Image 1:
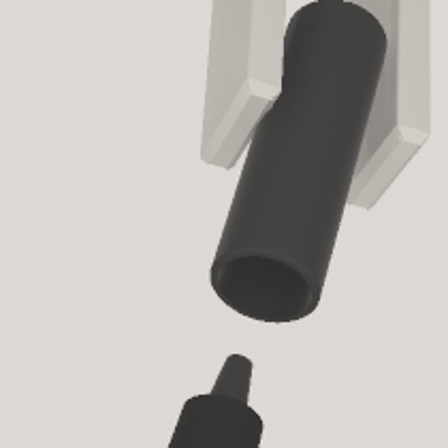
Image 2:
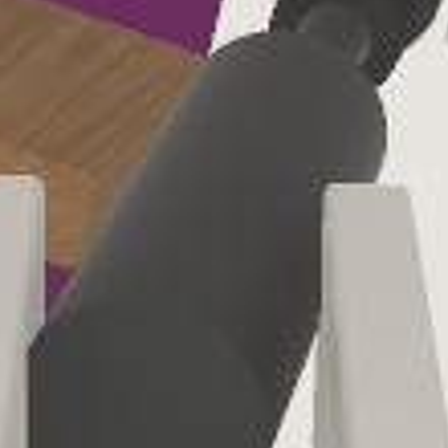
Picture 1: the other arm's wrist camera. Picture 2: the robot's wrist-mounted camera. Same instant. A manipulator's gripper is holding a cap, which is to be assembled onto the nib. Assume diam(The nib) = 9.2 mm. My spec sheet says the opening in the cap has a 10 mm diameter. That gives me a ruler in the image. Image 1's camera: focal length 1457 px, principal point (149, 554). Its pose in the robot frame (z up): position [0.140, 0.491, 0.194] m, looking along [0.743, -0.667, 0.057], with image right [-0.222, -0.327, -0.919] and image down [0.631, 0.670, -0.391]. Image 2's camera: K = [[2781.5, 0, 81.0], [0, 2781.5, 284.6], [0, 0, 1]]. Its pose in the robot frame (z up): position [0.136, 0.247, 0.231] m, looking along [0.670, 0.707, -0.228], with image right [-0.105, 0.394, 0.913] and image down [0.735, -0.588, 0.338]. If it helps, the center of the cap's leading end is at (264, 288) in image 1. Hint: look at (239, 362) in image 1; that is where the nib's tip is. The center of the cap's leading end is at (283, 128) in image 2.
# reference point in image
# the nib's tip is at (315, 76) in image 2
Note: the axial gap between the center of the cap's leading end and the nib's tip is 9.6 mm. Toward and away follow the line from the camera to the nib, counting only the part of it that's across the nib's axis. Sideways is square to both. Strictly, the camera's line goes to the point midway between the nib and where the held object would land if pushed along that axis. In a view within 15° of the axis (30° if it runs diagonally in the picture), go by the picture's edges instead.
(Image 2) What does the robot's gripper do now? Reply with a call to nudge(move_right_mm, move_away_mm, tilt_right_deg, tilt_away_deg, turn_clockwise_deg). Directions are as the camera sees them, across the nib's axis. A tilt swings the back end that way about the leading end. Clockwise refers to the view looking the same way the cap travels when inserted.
nudge(0.3, 0.2, 0, 0, 0)

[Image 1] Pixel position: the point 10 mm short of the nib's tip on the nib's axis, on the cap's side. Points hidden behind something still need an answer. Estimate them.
(261, 286)

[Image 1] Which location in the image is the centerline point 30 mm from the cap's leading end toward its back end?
(324, 83)

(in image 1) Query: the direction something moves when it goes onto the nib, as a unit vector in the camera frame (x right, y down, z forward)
[-0.26, 0.86, -0.44]

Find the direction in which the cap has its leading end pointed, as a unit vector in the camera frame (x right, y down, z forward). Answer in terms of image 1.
[-0.26, 0.86, -0.44]

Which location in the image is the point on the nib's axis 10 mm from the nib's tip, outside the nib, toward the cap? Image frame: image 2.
(286, 135)

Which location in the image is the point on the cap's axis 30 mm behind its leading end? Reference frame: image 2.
(171, 355)

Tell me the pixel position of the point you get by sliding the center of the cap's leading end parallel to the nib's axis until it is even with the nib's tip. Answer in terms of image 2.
(312, 71)

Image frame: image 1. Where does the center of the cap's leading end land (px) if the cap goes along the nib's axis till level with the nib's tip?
(242, 362)

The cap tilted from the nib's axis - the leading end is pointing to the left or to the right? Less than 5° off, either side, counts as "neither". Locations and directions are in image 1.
neither
